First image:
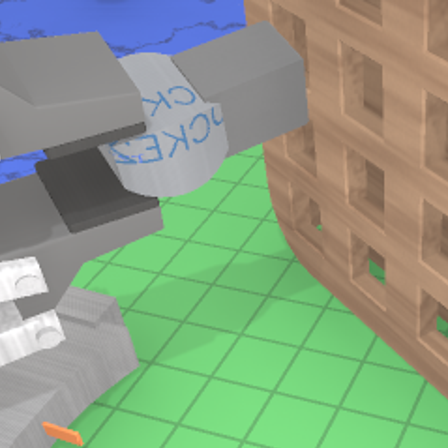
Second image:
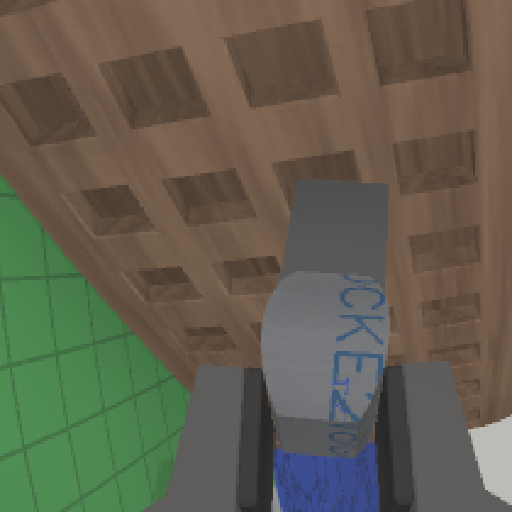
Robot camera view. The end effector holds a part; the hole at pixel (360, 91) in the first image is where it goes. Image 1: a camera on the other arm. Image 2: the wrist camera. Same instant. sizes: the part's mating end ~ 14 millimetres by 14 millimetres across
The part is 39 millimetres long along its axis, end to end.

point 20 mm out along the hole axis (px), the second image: [322, 278]
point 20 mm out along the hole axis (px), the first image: [273, 121]
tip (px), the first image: [289, 71]
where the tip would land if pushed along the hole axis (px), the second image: [339, 156]
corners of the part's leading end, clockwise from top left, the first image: [268, 21], [303, 59], [308, 120], [276, 83]
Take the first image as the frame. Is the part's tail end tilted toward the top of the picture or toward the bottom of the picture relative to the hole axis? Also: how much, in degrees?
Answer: down, 4°
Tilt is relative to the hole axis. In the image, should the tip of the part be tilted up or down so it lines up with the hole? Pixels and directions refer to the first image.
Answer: down
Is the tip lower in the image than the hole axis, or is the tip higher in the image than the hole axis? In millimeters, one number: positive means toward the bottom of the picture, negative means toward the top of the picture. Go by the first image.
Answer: -7.4
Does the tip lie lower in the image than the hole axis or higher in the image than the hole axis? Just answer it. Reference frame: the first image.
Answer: higher
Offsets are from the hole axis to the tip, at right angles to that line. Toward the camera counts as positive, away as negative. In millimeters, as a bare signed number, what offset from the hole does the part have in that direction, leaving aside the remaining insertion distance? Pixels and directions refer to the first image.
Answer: -3.8
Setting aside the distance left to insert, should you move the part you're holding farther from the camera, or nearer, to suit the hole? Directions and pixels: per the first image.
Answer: Nearer
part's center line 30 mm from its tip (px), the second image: [325, 379]
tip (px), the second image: [342, 209]
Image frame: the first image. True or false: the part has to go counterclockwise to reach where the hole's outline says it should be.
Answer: True.
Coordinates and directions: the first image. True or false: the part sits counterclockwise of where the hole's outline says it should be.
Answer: False.
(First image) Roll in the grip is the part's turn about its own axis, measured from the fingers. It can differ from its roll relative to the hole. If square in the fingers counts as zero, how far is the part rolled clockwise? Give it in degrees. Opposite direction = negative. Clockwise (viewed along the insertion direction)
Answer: 0
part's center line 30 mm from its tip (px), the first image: [146, 129]
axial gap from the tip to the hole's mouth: 11.9 mm
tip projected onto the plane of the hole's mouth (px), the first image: [340, 55]
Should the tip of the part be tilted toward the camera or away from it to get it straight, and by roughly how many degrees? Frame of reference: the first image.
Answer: Away from the camera, 6°
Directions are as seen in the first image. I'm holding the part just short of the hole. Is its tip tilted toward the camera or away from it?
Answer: Toward the camera.
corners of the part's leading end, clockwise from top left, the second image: [299, 178], [386, 183], [381, 237], [302, 233]
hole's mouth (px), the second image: [319, 185]
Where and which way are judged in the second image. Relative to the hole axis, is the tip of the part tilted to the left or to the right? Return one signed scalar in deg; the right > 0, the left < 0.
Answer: 6
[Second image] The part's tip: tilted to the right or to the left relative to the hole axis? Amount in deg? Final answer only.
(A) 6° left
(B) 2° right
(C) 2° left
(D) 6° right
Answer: D
